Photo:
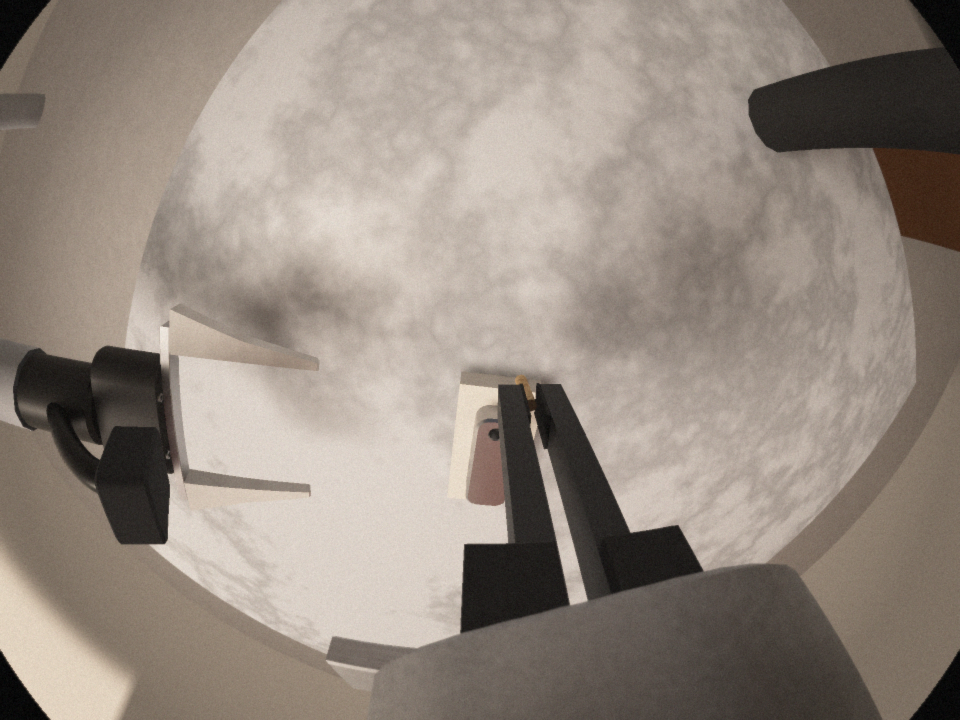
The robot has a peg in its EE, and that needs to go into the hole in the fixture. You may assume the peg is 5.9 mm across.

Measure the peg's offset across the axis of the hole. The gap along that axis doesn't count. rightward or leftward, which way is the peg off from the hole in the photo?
rightward
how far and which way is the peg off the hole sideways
17.1 mm right
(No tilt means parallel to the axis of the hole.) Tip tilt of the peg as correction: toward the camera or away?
As correction, the tip should be tilted 2° toward the camera.
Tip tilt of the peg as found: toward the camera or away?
As found, the tip is tilted 2° away from the camera.
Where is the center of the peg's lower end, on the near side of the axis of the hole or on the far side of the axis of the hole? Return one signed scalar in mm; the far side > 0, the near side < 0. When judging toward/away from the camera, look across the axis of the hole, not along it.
-35.4
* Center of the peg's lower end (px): [520, 380]
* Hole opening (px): [495, 434]
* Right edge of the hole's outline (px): [502, 433]
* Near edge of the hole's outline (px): [494, 429]
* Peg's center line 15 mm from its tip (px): [525, 392]
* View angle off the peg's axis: 25°
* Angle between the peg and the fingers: 2°
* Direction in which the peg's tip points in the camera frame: [-0.03, -0.34, 0.94]
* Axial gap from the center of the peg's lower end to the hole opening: 6.8 mm
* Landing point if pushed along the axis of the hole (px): [519, 374]
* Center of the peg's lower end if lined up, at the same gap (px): [496, 441]
